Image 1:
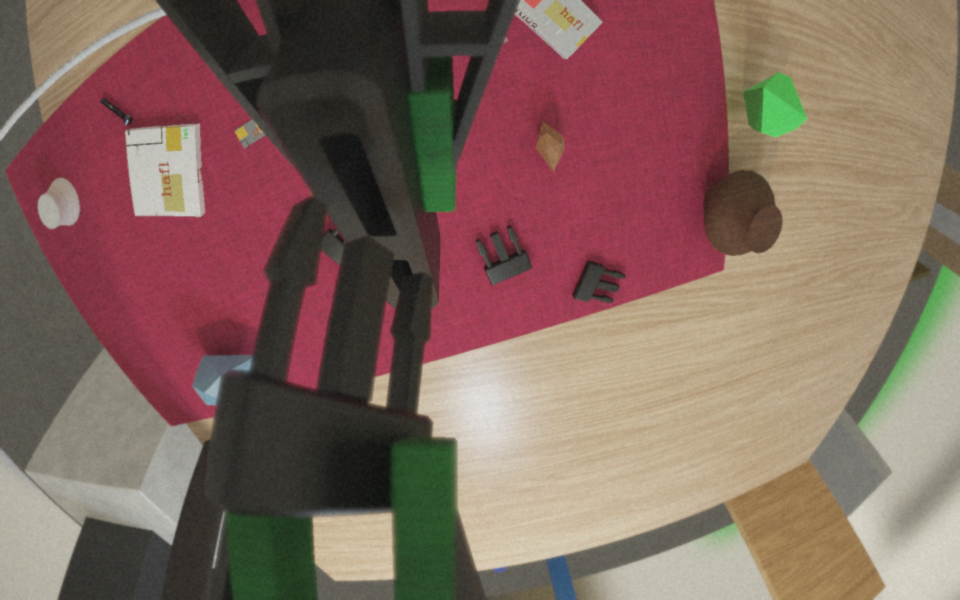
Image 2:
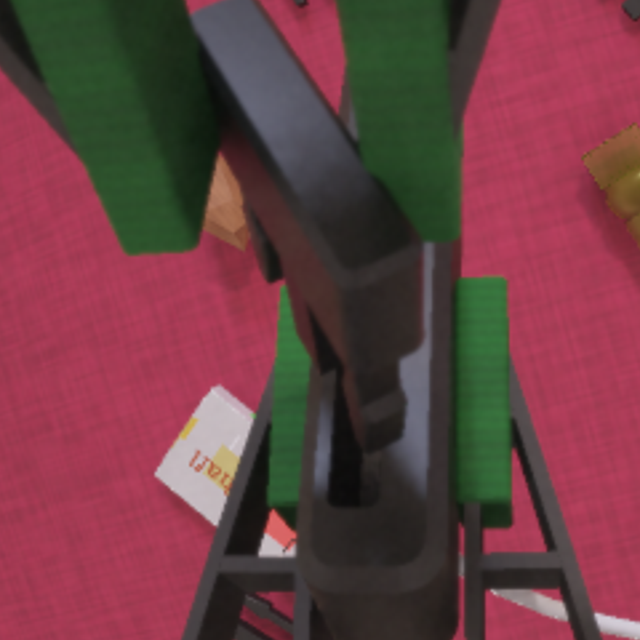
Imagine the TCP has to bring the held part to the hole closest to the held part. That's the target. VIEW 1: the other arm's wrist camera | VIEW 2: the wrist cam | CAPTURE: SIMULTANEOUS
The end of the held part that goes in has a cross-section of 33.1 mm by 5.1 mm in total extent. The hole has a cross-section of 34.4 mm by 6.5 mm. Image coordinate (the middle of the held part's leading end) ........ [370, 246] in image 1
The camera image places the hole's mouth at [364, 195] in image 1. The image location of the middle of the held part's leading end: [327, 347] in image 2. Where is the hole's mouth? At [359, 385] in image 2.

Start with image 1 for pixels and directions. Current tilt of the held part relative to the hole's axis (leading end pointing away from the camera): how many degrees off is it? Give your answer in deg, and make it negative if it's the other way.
4
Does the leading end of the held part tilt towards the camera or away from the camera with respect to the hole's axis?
away
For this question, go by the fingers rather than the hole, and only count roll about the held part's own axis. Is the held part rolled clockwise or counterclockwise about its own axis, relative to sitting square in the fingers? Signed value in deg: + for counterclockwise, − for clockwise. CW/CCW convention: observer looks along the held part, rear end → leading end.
31
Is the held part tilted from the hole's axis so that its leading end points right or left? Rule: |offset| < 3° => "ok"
right
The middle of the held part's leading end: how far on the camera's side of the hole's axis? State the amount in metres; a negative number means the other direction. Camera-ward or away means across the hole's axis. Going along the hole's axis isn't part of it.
0.0016
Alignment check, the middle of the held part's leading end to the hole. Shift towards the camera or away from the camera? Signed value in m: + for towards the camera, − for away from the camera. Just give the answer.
-0.0016
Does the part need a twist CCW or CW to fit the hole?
It needs a 30° twist CW.
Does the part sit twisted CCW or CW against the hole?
It sits twisted 30° CCW.
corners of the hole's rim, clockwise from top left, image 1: [315, 136], [358, 132], [398, 236], [368, 236]
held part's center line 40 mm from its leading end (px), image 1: [332, 501]
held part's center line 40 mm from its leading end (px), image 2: [290, 126]
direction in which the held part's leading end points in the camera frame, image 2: [-0.06, 0.40, 0.91]
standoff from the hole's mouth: 0.0103 m
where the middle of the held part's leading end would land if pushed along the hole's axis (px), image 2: [340, 392]
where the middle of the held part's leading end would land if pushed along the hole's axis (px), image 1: [376, 192]
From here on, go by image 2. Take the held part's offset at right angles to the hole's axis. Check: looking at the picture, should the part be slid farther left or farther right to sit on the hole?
Farther right
